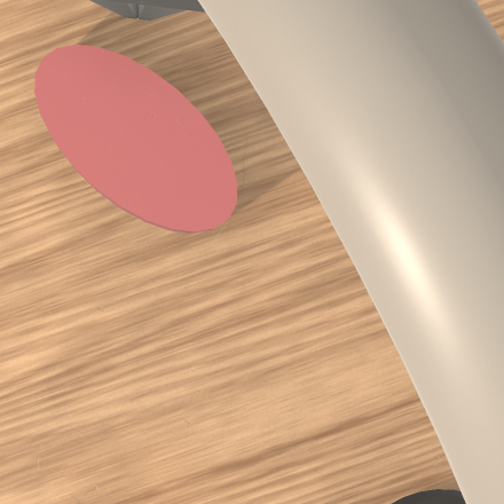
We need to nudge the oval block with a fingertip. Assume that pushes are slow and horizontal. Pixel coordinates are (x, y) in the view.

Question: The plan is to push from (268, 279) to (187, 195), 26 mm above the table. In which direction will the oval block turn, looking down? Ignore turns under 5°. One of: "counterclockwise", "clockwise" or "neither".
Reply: neither
